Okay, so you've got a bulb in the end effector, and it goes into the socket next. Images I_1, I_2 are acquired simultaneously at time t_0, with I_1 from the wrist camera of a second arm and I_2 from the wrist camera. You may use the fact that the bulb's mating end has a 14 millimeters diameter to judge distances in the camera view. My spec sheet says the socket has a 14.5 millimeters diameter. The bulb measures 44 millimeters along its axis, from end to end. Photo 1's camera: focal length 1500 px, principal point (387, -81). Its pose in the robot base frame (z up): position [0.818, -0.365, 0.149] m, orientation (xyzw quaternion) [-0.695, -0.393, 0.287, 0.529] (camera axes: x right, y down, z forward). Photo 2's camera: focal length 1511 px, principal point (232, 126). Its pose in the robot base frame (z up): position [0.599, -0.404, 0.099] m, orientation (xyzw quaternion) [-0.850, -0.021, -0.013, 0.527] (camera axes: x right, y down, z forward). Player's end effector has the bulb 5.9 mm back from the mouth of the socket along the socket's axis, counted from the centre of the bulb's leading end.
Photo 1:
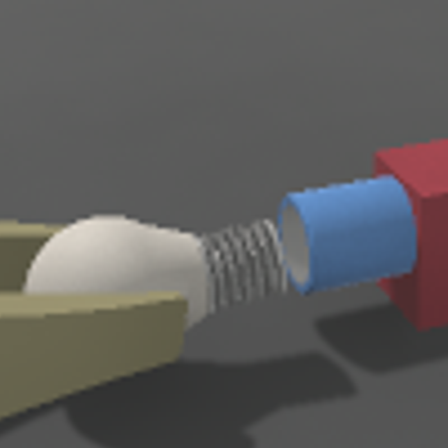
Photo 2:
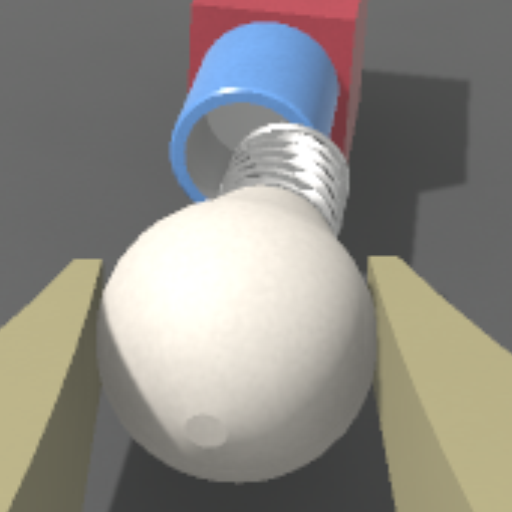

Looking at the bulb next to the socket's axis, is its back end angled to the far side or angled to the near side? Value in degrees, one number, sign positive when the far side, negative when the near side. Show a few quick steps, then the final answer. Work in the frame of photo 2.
If it were straight, the bulb would be seen about 28° from end-on
It's seen about 33° from end-on
Its back end leans 33 - 28 = 5° to the far side, so its leading end points to the near side
So: 5
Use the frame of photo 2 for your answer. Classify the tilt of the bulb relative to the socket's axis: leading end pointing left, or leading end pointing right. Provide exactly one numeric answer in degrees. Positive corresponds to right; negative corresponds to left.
2
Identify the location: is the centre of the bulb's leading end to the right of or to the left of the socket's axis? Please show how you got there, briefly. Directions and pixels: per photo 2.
Leading end at (291, 172), socket at (245, 158)
Gap along the axis ≈ 5.9 mm
Pushed straight in, it lands at (297, 149)
Its miss has a component of 46.8 px right
Scale that way ≈ 8.59 px/mm
Offset = 46.8 / 8.59 = 5.4 mm
So: right
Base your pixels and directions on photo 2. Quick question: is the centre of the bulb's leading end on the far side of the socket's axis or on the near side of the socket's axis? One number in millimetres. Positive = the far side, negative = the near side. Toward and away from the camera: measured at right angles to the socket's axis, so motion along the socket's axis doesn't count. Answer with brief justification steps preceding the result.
Photo 2: leading end at (291, 172), socket at (245, 158)
Photo 1: leading end at (275, 255), socket at (294, 244)
Let g be the gap along the axis, d the offset away from photo 2's camera, and s the offset to the right in photo 2
s ≈ 5.5 mm
In photo 2 it looks -0.1 mm out along the axis: 0.48 g + 0.88 d - 0.03 s = -0.1
In photo 1 it looks 3.7 mm out along the axis: 0.95 g + 0.21 d - 0.24 s = 3.7
Solving: g = 6.0 mm, d = -3.2 mm
So: -3.2
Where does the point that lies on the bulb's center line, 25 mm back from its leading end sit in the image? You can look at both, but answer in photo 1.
(136, 289)
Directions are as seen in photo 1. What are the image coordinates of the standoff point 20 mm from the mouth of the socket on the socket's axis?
(189, 265)
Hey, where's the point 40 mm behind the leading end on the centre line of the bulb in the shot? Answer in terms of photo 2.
(215, 403)
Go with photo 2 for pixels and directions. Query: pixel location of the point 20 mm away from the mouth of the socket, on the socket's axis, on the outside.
(218, 245)
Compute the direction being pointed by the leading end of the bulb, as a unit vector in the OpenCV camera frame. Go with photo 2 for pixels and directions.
[0.20, -0.49, 0.84]
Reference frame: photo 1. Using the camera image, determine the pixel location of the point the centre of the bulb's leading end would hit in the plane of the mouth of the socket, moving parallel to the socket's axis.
(306, 249)
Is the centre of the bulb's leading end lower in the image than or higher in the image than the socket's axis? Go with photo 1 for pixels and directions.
lower
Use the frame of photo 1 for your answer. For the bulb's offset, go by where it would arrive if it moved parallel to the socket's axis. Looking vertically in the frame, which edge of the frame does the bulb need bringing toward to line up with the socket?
The top edge
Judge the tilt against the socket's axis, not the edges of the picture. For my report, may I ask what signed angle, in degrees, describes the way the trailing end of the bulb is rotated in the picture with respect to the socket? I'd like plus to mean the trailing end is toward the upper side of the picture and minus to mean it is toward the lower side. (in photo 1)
-2°
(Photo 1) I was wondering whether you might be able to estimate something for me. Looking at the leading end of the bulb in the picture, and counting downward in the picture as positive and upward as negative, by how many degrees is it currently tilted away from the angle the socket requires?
-2°
